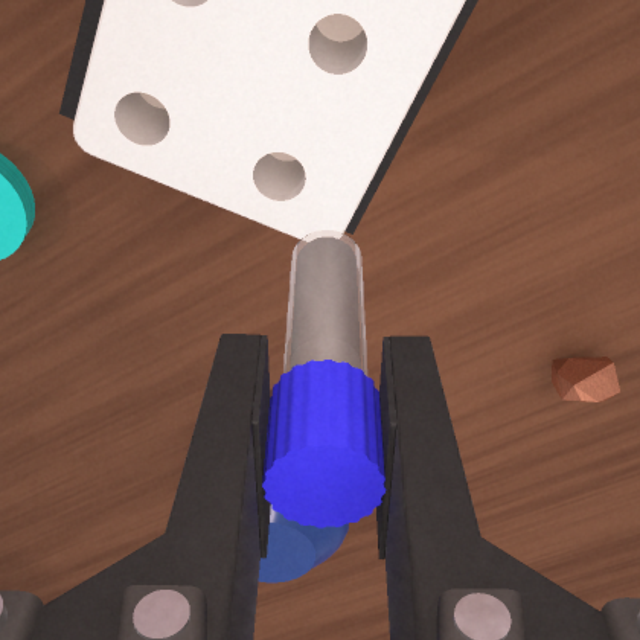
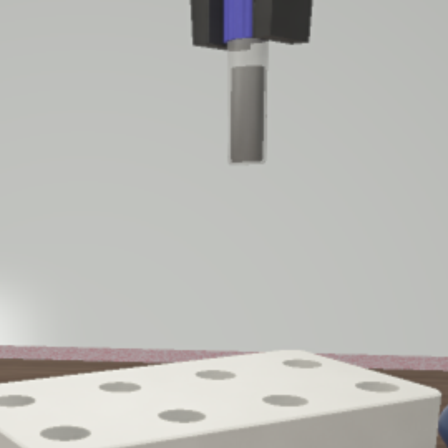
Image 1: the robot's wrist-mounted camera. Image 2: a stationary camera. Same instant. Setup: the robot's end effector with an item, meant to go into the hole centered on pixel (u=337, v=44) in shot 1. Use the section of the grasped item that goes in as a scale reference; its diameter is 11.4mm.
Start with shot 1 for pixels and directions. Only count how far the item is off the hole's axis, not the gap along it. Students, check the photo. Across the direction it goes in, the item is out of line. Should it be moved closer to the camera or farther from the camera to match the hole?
Closer

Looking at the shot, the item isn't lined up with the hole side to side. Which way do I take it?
Left

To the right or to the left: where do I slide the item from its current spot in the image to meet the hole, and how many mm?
To the left, 1.3 mm

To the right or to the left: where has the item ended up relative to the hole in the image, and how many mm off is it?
To the right, 1.3 mm

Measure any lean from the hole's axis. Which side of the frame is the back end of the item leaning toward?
Right

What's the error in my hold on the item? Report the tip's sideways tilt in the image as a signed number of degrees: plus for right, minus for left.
-2°
